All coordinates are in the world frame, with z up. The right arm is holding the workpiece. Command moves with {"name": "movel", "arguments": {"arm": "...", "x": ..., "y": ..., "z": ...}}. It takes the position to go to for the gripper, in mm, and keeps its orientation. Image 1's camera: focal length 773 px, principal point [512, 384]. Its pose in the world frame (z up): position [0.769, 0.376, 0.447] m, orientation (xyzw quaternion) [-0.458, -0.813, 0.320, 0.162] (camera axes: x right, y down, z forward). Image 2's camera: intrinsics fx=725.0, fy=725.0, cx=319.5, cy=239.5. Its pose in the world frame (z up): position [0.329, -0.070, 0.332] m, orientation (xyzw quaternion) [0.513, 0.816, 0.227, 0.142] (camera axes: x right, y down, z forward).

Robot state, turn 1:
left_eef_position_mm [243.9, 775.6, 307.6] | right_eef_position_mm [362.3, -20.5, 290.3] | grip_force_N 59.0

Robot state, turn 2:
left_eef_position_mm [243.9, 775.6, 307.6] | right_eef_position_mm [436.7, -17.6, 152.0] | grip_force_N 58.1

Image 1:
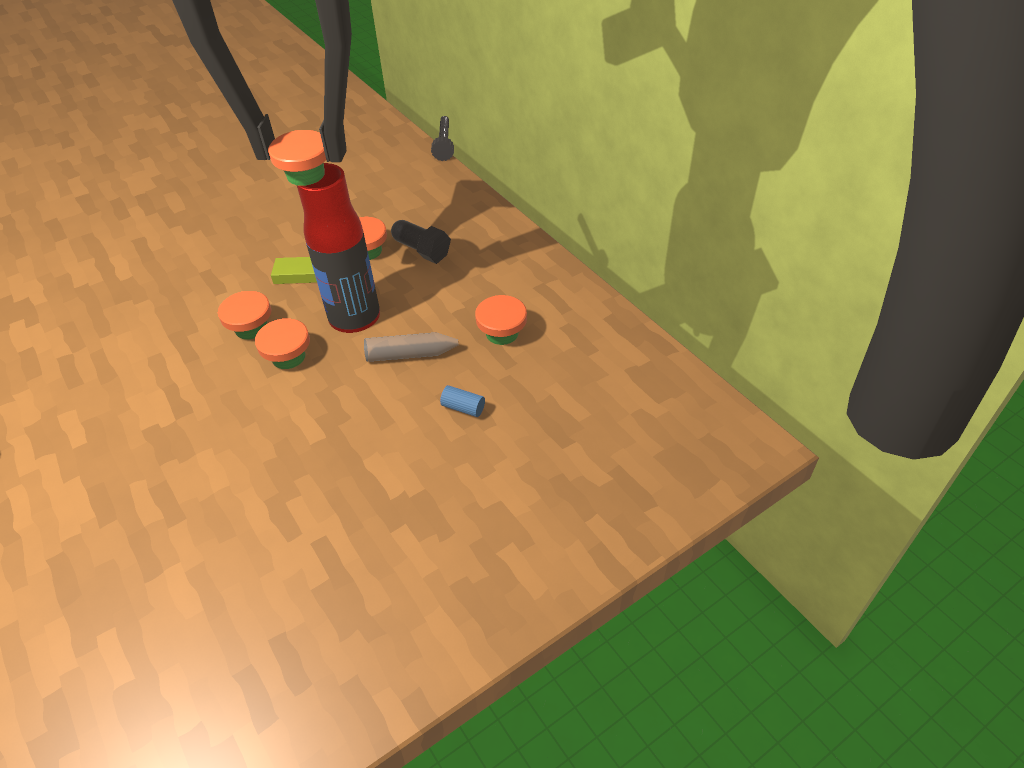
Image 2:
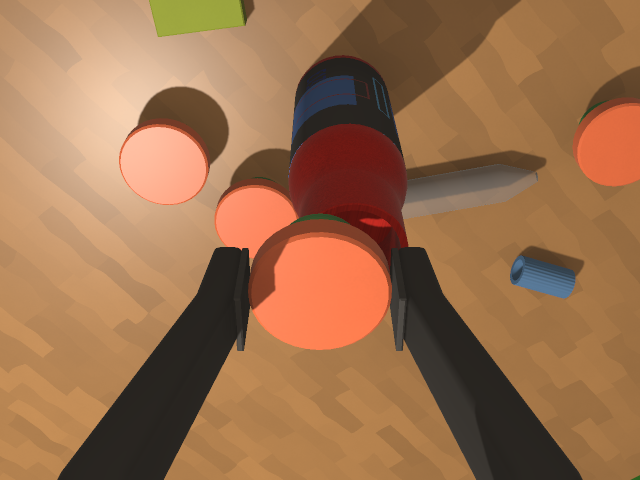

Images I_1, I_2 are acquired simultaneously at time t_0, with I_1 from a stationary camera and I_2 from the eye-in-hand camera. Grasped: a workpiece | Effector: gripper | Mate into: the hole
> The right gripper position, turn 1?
[362.3, -20.5, 290.3]

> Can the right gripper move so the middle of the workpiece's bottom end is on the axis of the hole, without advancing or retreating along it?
{"name": "movel", "arguments": {"arm": "right", "x": 432.8, "y": -7.8, "z": 152.0}}

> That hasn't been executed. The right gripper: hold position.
{"name": "movel", "arguments": {"arm": "right", "x": 436.7, "y": -17.6, "z": 152.0}}

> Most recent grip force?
58.1 N
